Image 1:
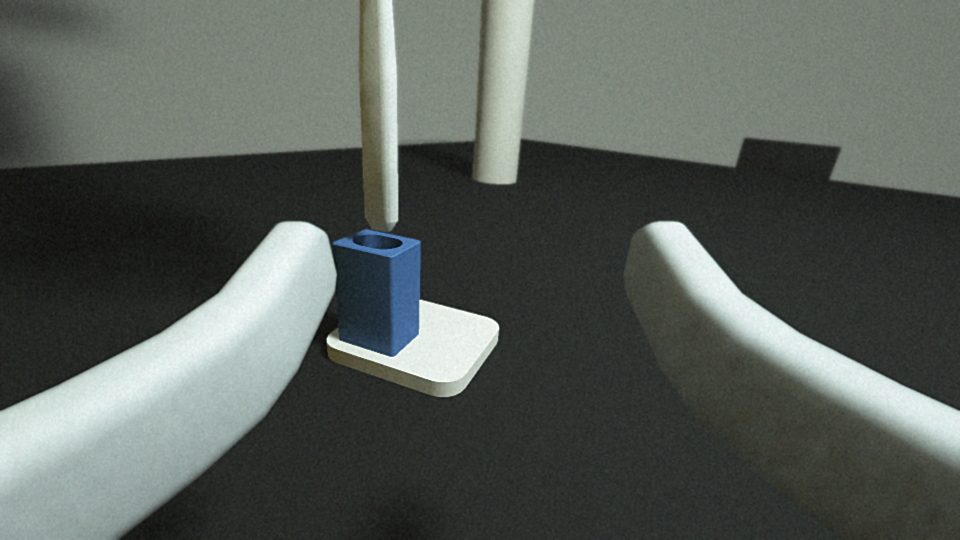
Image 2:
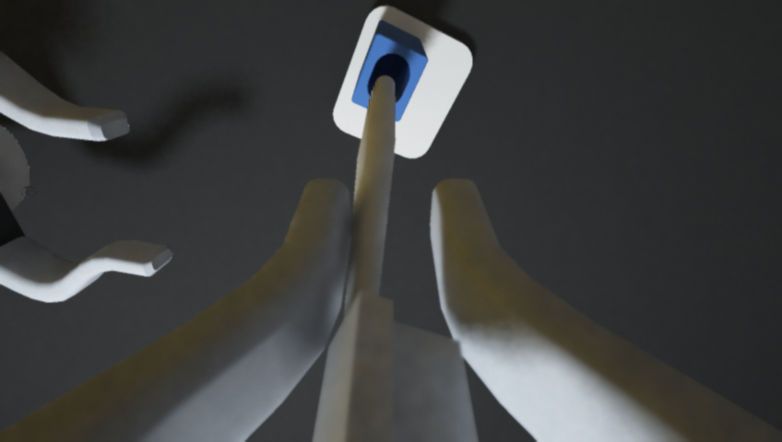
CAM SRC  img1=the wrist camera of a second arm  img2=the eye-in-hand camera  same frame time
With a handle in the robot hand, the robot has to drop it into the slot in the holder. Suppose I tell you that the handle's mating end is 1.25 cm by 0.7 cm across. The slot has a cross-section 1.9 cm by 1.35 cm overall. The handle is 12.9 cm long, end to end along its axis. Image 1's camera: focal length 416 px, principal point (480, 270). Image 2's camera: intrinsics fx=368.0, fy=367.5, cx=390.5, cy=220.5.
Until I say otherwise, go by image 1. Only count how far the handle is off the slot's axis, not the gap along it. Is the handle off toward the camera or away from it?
toward
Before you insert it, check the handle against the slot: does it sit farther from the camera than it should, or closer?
Closer
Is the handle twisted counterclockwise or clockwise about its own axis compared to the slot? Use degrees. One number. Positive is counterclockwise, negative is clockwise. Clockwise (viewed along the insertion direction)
0
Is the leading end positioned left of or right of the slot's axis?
right
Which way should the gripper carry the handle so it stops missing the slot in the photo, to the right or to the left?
It should carry it to the left.
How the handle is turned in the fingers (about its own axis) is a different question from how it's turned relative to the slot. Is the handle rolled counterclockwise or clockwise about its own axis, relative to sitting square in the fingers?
clockwise
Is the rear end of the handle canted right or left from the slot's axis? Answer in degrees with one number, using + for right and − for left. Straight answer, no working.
0
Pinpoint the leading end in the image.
(381, 229)
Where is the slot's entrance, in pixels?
(377, 241)
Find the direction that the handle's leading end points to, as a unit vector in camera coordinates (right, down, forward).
[-0.07, 0.92, 0.39]
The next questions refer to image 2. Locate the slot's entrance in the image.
(388, 80)
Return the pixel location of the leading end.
(382, 90)
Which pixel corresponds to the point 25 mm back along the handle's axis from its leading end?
(379, 113)
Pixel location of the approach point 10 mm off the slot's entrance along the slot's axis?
(388, 88)
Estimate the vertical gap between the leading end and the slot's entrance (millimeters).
5.6
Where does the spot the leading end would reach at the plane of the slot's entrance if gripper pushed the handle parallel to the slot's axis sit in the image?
(382, 86)
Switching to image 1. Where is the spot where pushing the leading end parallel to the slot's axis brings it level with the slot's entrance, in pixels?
(382, 244)
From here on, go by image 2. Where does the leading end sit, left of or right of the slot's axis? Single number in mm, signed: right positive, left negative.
-2.3
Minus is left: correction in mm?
2.3 mm
